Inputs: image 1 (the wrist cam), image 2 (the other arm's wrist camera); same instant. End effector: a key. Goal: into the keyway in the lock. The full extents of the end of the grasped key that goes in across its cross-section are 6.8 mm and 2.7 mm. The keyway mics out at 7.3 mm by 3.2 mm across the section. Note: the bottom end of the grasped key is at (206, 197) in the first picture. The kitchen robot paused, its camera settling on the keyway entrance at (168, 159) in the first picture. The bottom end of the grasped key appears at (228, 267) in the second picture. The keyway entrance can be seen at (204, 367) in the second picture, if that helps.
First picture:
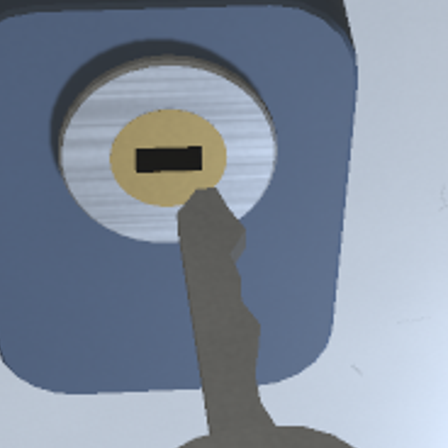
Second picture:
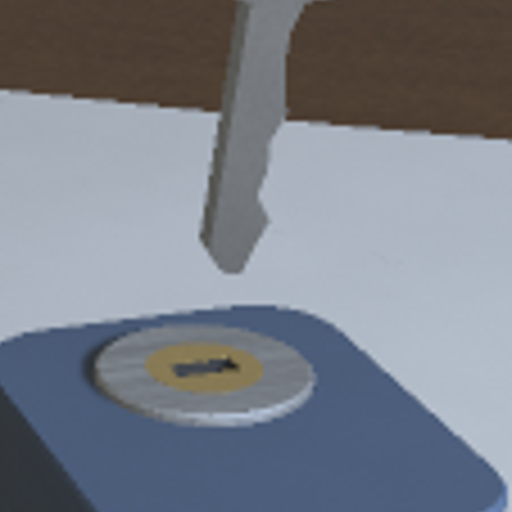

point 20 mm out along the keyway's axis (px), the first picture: (179, 285)
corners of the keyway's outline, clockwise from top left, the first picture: (134, 148), (201, 145), (201, 170), (135, 172)
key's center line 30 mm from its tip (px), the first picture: (247, 436)
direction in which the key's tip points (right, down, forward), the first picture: [-0.14, -0.86, 0.49]
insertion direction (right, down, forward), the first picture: [-0.08, -0.80, 0.60]
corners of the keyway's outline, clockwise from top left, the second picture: (167, 365), (229, 357), (241, 369), (178, 377)
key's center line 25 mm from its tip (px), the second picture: (267, 47)
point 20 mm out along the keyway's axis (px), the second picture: (214, 192)
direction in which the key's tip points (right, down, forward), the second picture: [-0.13, 0.79, 0.60]
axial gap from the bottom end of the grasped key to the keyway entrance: 10.1 mm
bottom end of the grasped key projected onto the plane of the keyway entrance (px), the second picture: (223, 353)
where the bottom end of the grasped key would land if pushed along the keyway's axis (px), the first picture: (199, 136)

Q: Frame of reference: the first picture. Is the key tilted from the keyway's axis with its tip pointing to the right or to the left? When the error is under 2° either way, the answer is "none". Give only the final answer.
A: left

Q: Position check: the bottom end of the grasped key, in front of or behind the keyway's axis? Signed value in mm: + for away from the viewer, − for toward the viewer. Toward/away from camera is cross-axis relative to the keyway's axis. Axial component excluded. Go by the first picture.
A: -2.5

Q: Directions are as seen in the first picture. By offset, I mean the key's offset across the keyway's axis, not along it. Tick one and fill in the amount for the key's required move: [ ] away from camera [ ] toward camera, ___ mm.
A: Away from camera, 2.5 mm

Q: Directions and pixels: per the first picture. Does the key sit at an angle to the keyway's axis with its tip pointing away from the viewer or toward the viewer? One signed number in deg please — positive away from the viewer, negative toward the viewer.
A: -7

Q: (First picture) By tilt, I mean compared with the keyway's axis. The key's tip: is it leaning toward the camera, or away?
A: toward
